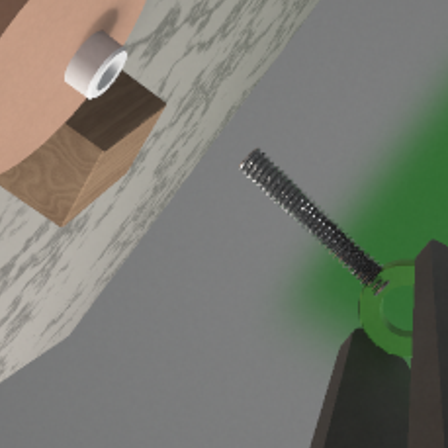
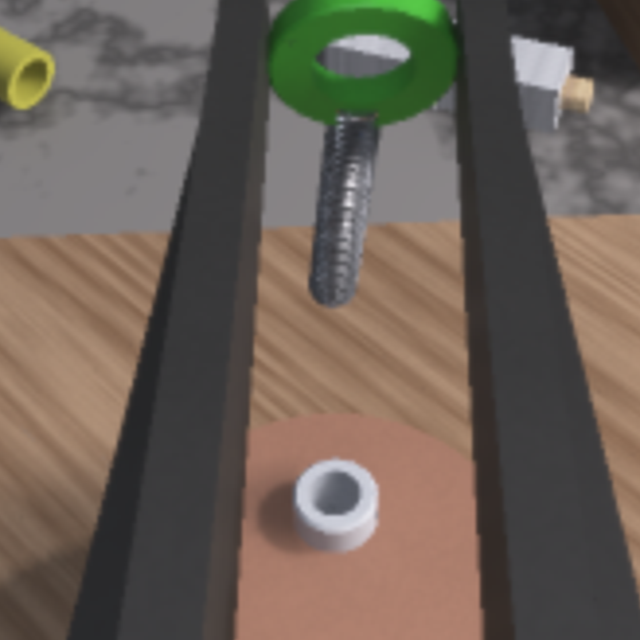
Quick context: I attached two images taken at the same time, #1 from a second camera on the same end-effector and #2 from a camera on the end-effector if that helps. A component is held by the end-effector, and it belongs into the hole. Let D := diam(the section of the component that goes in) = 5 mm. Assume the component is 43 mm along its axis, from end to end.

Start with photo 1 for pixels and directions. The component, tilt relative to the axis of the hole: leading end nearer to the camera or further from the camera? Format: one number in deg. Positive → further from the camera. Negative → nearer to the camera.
7
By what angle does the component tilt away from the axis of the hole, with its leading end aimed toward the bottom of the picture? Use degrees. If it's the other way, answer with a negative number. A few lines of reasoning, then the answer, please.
Leading end at (248, 157)
30 mm back along its center line: (384, 286)
If it were straight, that would be at (395, 267)
The difference has a component of 21.2 px toward the bottom of the picture
At about 6.04 px/mm, that's 21.2 / 6.04 = 3.5 mm
Its tail end leans asin(3.5 / 30) = 7° that way, so its leading end points toward the top of the picture
=> -7
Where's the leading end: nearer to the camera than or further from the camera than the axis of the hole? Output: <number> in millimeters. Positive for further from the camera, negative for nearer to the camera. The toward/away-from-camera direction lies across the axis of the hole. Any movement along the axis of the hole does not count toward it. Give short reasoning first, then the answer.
Photo 1: leading end at (248, 157), hole at (109, 74)
Photo 2: leading end at (332, 288), hole at (334, 493)
Let g be the gap along the axis, d the offset away from photo 1's camera, and s the offset downward in photo 1
s ≈ -2.6 mm
In photo 1 it looks 23.4 mm out along the axis: 0.97 g + 0.24 d = 23.4
In photo 2 it looks 19.7 mm out along the axis: 0.57 g + 0.79 d - 0.24 s = 19.7
Solving: g = 22.1 mm, d = 8.2 mm
=> 8.2
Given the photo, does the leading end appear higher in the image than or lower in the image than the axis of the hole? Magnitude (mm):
higher, 2.6 mm
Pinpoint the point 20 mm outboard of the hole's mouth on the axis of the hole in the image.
(225, 161)
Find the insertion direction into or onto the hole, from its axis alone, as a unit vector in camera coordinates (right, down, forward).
[-0.79, -0.59, -0.19]
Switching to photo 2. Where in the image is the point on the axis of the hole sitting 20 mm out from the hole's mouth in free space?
(333, 370)
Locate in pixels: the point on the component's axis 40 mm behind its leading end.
(367, 20)
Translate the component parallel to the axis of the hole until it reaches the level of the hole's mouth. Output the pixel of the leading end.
(333, 423)
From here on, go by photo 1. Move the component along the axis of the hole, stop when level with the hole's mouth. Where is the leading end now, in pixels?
(131, 69)
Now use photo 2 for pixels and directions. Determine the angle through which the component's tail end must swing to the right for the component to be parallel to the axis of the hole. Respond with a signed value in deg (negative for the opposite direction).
-5
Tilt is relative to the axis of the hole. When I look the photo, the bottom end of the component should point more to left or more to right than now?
right
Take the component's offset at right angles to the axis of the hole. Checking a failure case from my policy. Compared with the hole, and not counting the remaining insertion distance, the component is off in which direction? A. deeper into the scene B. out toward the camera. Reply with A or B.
A
